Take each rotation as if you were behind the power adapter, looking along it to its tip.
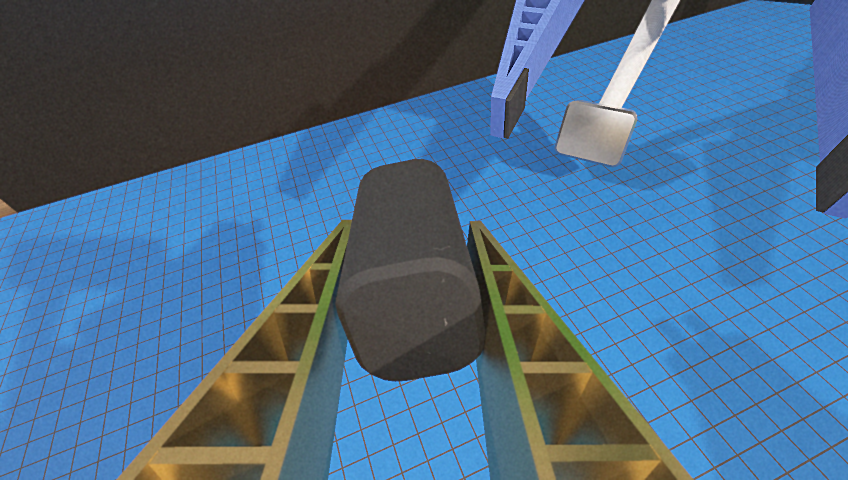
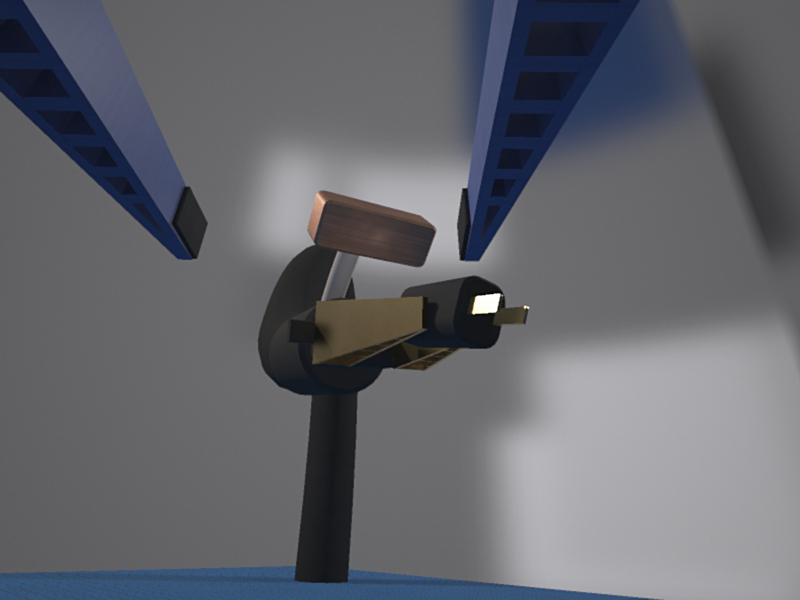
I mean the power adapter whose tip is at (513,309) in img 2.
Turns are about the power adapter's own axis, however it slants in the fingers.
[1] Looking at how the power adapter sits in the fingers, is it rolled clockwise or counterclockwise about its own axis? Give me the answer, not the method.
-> Counterclockwise

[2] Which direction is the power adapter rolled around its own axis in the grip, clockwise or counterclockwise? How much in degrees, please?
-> Counterclockwise, 12.1°
